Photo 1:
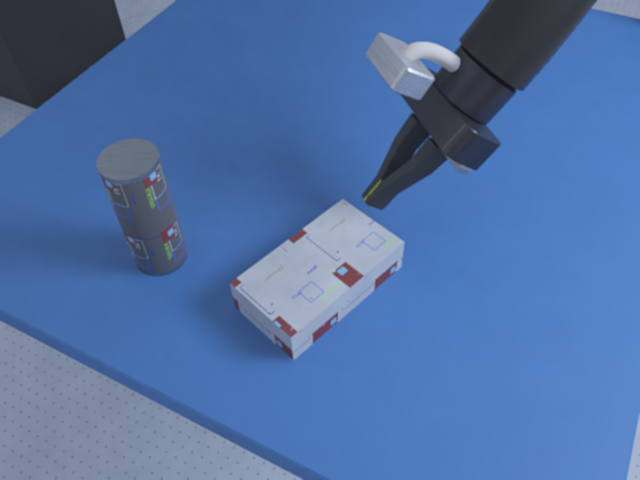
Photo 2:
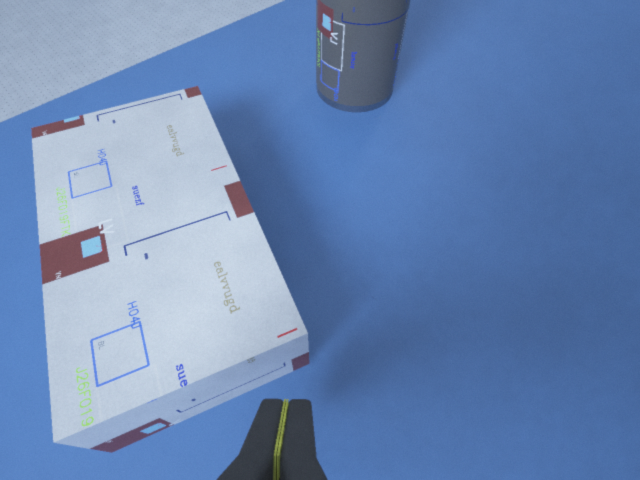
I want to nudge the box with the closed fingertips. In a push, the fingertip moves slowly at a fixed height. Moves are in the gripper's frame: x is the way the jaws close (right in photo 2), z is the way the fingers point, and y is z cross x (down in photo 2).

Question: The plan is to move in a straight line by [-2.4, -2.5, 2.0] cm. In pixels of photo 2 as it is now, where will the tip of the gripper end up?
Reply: [225, 334]

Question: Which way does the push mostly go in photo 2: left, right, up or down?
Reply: up

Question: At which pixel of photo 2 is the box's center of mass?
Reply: [162, 238]

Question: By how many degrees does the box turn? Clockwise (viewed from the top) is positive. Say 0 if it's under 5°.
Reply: 0
